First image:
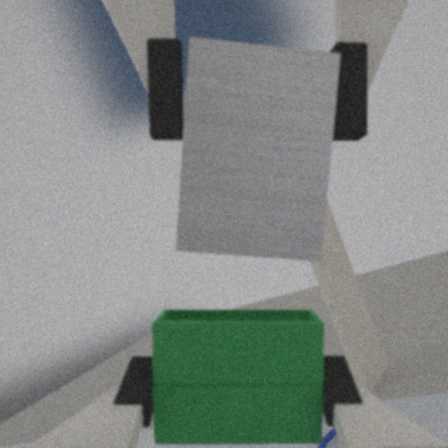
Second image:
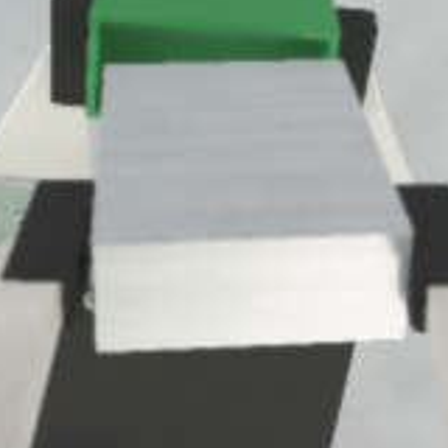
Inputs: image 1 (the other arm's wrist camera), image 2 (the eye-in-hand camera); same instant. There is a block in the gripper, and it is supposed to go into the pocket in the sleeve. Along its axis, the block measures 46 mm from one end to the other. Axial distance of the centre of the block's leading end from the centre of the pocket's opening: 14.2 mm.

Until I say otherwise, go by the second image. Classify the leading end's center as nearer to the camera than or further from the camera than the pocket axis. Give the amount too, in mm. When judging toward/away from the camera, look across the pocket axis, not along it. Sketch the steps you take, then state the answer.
The second image: leading end at [224, 105], pocket at [211, 76]
The first image: leading end at [246, 254], pocket at [238, 315]
Let g be the gap along the axis, d the offset away from the second image's camera, and s the offset to the right in the second image
s ≈ 2.1 mm
In the second image it looks 4.0 mm out along the axis: 0.41 g + 0.91 d - 0.01 s = 4.0
In the first image it looks 14.3 mm out along the axis: 0.99 g - 0.17 d + 0.01 s = 14.3
Solving: g = 14.1 mm, d = -1.9 mm
=> Nearer, 1.9 mm

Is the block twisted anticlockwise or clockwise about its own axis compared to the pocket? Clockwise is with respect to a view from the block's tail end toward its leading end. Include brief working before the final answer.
Across its leading end, its midline runs from [106, 108] to [339, 102]
Matched to the pocket, that would run from [106, 99] to [338, 110]
So it's rolled about 5° anticlockwise
=> Anticlockwise

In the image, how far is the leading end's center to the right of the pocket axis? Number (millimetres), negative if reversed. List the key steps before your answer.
Leading end at [224, 105], pocket at [211, 76]
Gap along the axis ≈ 14.2 mm
Pushed straight in, it lands at [225, 64]
Its miss has a component of 13.7 px to the right
Scale that way ≈ 6.52 px/mm
Offset = 13.7 / 6.52 = 2.1 mm
=> +2.1

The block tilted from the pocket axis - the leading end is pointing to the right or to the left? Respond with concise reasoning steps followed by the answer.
Leading end at [224, 105]
30 mm back along its center line: [241, 214]
If it were straight, that would be at [221, 216]
The difference has a component of 19.7 px to the right
At about 8.51 px/mm, that's 19.7 / 8.51 = 2.3 mm
Its tail end leans asin(2.3 / 30) = 4° that way, so its leading end points to the left
=> Left
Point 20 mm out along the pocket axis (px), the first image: [238, 230]
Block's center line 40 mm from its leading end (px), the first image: [260, 81]
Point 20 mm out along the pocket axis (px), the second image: [207, 136]
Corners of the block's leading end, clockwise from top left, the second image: [104, 64], [341, 59], [337, 143], [108, 150]
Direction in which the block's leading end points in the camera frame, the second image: [-0.09, -0.39, 0.92]
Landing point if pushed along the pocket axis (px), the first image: [246, 313]

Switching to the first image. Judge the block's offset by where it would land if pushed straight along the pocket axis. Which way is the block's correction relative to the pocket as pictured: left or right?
Left

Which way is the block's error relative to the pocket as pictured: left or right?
Right
